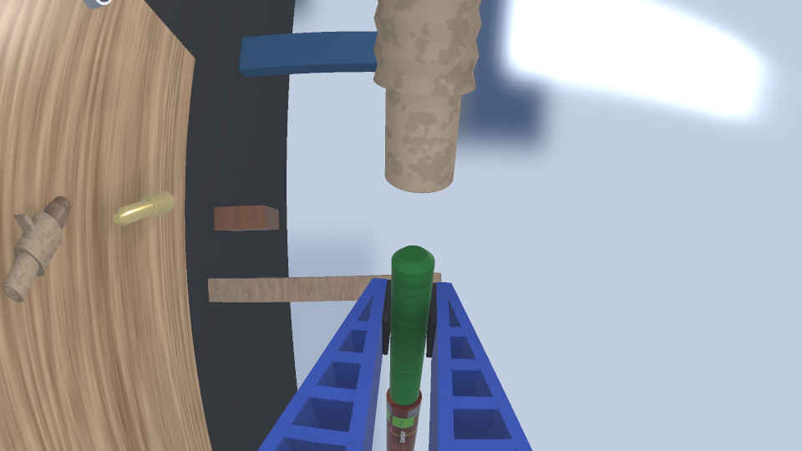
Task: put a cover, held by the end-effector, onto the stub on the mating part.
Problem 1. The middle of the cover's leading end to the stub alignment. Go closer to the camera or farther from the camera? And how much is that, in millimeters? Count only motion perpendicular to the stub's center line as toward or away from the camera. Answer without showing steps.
1.6 mm closer

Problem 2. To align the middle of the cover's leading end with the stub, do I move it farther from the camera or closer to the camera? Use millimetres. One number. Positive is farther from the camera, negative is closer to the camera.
-1.6

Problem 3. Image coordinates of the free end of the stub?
[413, 253]

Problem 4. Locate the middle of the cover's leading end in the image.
[419, 176]

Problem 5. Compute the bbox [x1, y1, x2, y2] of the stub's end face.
[399, 245, 427, 262]

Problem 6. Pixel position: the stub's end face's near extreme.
[413, 262]

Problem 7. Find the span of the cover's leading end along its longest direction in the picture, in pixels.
68

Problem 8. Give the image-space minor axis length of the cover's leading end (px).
31

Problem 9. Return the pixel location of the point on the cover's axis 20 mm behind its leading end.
[423, 87]

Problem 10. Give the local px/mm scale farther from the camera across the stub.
2.5

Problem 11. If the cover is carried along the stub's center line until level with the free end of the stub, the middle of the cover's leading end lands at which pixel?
[414, 249]

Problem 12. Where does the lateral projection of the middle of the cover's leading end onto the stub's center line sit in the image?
[418, 180]

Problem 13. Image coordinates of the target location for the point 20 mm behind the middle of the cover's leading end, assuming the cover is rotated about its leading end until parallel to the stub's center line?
[423, 87]
